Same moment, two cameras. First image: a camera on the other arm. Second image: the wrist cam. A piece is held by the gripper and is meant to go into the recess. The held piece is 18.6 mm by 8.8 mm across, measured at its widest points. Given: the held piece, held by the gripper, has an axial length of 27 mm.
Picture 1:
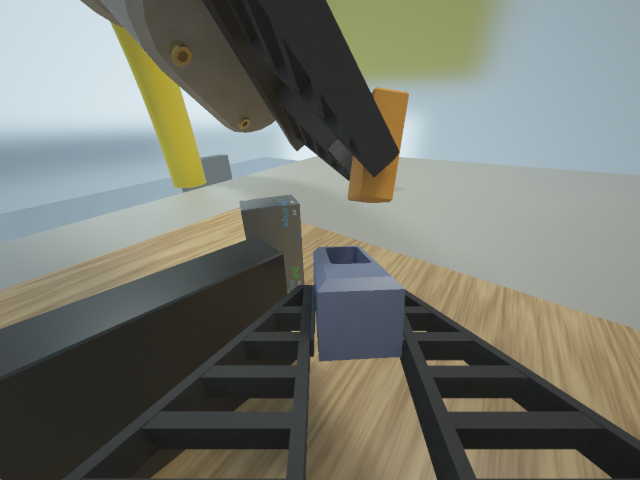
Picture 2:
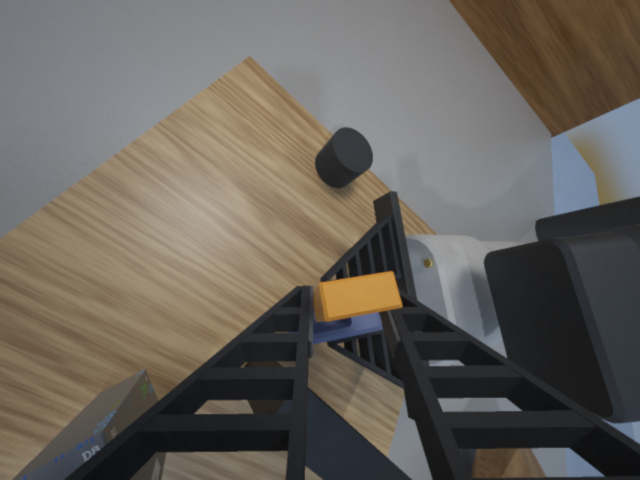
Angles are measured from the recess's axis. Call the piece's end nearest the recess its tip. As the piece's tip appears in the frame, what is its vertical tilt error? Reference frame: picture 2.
Tip tilted down
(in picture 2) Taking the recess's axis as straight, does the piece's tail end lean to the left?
Yes
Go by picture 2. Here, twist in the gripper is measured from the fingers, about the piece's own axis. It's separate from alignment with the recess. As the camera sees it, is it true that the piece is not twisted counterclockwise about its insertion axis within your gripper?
No
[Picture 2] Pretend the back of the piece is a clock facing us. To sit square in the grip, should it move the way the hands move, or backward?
It should move the way the hands move, 10°.
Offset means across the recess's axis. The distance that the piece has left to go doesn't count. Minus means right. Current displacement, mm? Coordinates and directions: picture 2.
-2.4 mm
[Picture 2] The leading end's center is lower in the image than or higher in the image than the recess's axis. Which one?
Higher
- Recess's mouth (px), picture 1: (345,254)
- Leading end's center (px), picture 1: (366,201)
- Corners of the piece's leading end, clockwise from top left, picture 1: (348,200), (360,198), (389,202), (371,203)
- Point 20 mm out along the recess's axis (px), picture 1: (345,190)
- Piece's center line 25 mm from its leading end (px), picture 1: (379,111)
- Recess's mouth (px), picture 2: (324,316)
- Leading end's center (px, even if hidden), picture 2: (340,303)
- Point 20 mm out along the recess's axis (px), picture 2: (336,323)
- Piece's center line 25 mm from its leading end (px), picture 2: (359,295)
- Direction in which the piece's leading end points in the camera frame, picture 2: [-0.10, 0.33, 0.94]
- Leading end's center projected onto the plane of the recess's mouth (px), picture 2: (330,300)
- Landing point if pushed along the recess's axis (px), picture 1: (365,256)
